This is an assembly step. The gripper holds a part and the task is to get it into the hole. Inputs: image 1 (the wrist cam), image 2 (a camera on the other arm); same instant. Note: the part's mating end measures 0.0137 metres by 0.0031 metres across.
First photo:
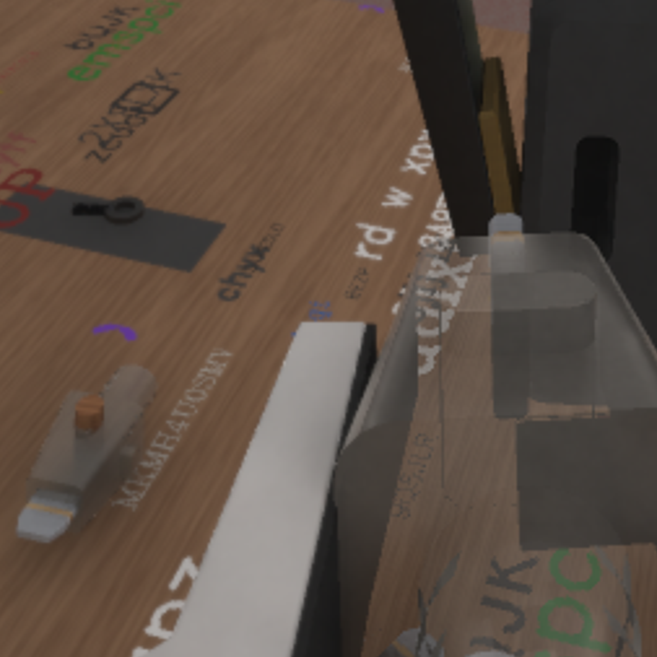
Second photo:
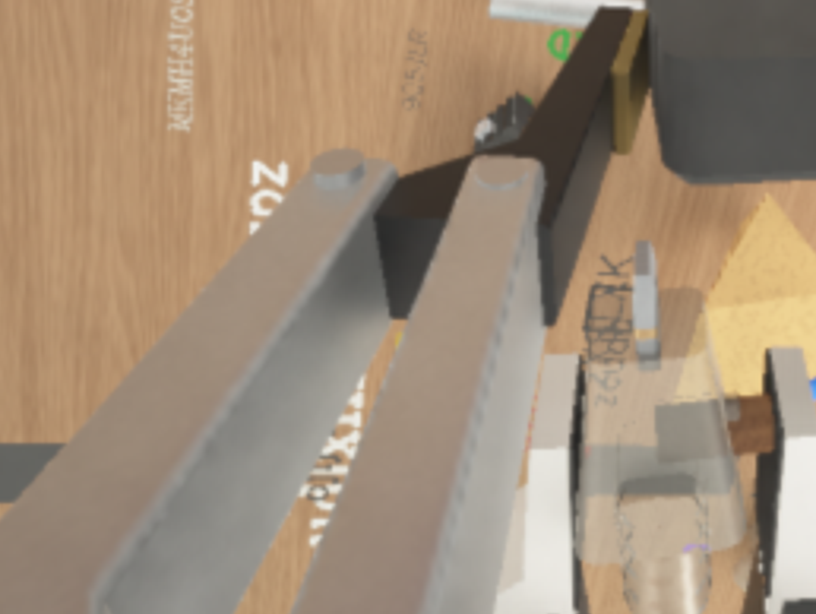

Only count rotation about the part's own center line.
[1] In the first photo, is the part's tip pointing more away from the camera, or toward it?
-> Away

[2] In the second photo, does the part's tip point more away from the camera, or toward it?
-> Toward
